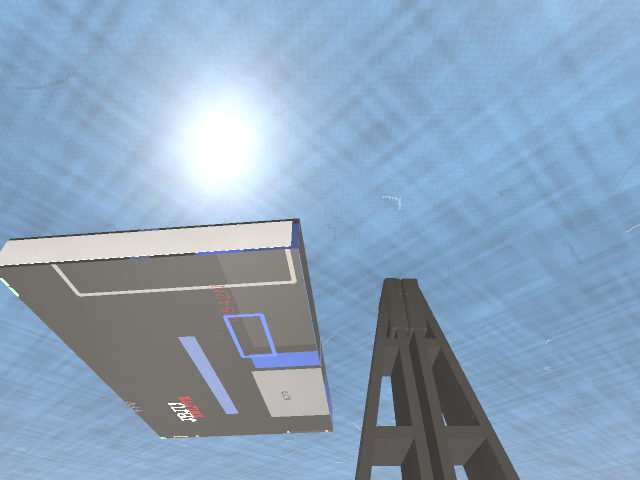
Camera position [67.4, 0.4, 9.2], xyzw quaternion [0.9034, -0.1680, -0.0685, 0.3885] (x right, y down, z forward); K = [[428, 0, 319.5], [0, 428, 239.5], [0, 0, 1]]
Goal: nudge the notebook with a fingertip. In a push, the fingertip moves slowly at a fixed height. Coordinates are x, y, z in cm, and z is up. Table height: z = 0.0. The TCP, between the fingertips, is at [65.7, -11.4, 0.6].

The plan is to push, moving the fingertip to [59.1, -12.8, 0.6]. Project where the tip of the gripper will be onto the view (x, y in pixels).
[241, 350]

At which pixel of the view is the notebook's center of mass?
[211, 359]

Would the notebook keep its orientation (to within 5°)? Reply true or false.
true
